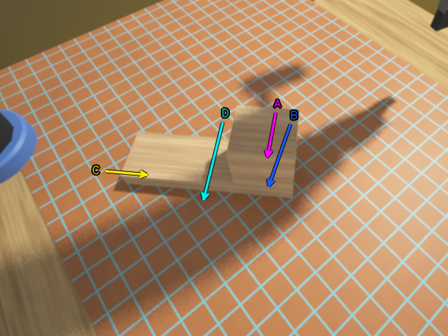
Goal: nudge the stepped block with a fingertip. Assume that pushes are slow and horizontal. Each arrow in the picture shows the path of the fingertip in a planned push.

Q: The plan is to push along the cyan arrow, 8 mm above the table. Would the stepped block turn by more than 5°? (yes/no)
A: yes
